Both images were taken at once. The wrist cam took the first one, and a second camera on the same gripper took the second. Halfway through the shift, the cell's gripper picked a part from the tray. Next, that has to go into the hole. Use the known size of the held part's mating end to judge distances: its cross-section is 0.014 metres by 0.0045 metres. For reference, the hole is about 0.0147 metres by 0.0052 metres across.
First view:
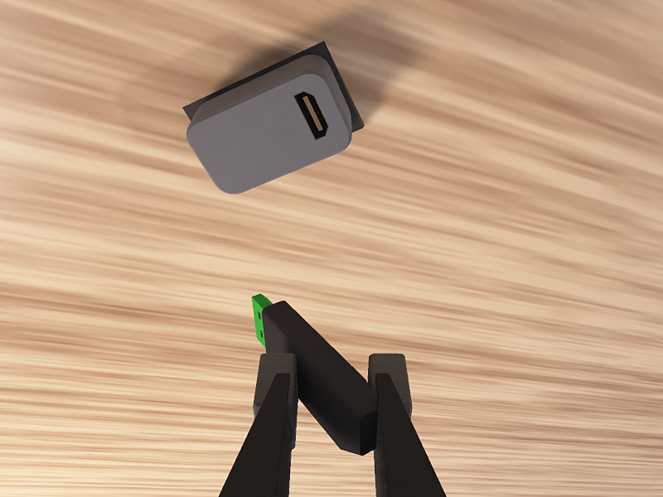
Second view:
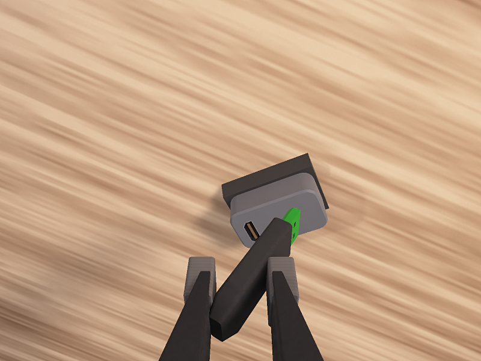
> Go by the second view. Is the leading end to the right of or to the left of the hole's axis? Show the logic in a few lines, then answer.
Leading end at (294, 220), hole at (252, 232)
Gap along the axis ≈ 39.3 mm
Pushed straight in, it lands at (284, 163)
Its miss has a component of 38.1 px to the right
Scale that way ≈ 2.05 px/mm
Offset = 38.1 / 2.05 = 18.6 mm
Answer: right

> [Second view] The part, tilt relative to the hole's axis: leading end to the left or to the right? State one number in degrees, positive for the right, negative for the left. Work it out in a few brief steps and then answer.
Leading end at (294, 220)
50 mm back along its center line: (217, 326)
If it were straight, that would be at (314, 341)
The difference has a component of 96.0 px to the left
At about 3.5 px/mm, that's 96.0 / 3.5 = 27.4 mm
Its tail end leans asin(27.4 / 50) = 33° that way, so its leading end points to the right
Answer: 33

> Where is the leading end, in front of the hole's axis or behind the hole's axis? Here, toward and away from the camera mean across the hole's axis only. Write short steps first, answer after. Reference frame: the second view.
The second view: leading end at (294, 220), hole at (252, 232)
The first view: leading end at (261, 314), hole at (312, 114)
Let g be the gap along the axis, d the offset away from the second view's camera, and s the offset to the right in the second view
s ≈ 18.6 mm
In the second view it looks -4.0 mm out along the axis: 0.68 g + 0.73 d - 0.05 s = -4.0
In the first view it looks 55.0 mm out along the axis: 0.37 g - 0.91 d + 0.19 s = 55.0
Solving: g = 39.1 mm, d = -40.6 mm
Answer: in front

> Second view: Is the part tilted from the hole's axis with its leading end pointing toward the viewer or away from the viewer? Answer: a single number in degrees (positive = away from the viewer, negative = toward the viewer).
-4

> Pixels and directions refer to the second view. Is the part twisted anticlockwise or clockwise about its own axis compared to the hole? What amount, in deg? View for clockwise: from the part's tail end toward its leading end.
24 degrees clockwise
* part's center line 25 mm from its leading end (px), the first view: (306, 364)
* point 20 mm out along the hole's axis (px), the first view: (310, 143)
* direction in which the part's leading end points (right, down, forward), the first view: [-0.53, -0.39, 0.75]
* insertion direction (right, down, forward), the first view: [0.01, -0.58, 0.82]
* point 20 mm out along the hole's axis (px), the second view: (253, 260)
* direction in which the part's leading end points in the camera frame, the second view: [0.55, -0.57, 0.61]
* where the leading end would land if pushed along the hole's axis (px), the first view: (273, 235)
